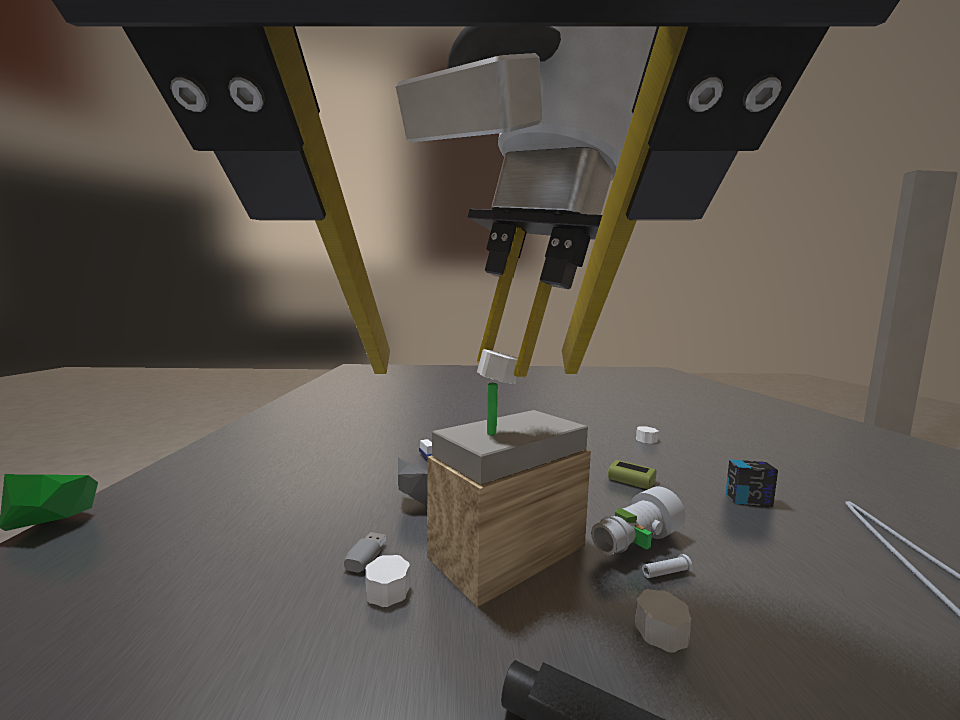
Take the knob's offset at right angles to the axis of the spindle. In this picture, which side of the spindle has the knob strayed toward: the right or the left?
It has strayed toward the right.
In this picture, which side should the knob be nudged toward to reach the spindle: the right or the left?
It should be nudged toward the left.
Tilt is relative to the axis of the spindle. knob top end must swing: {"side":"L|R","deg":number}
{"side":"L","deg":14}
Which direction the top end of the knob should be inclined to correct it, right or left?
It should be inclined to the left.
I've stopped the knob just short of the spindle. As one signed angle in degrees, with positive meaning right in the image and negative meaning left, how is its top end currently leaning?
14°
